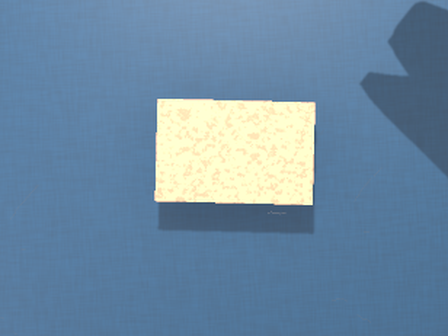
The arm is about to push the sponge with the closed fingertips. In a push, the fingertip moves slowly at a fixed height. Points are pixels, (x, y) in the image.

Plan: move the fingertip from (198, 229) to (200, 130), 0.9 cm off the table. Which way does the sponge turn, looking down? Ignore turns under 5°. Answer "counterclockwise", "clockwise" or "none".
clockwise
